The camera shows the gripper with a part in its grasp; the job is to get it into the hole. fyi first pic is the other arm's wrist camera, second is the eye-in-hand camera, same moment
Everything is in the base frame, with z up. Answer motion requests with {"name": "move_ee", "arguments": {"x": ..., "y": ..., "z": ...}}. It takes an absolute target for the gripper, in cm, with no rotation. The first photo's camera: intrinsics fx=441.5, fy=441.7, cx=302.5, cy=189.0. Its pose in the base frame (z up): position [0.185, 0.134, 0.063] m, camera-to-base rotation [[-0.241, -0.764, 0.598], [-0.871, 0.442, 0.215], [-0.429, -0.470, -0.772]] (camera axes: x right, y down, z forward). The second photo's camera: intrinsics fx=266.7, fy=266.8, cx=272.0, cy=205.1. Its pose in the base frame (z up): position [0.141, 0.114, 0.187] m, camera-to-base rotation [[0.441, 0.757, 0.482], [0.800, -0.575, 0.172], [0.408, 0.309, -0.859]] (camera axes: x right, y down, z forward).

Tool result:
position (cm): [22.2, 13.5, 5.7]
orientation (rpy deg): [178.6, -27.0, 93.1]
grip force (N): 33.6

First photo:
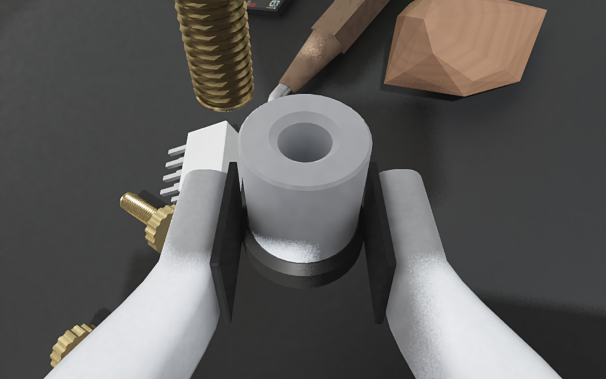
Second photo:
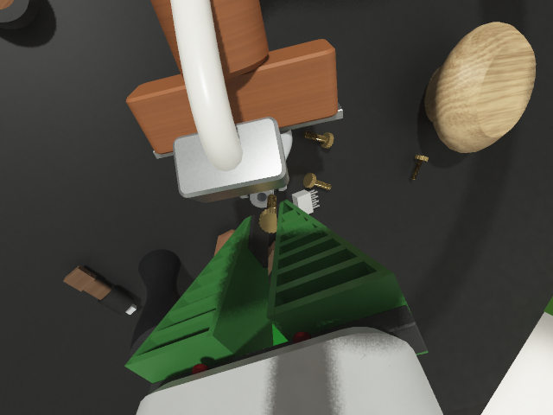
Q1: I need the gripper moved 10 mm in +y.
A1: {"name": "move_ee", "arguments": {"x": 22.2, "y": 14.5, "z": 5.7}}

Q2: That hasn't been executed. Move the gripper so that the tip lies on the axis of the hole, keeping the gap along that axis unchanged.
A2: {"name": "move_ee", "arguments": {"x": 22.5, "y": 12.7, "z": 5.3}}
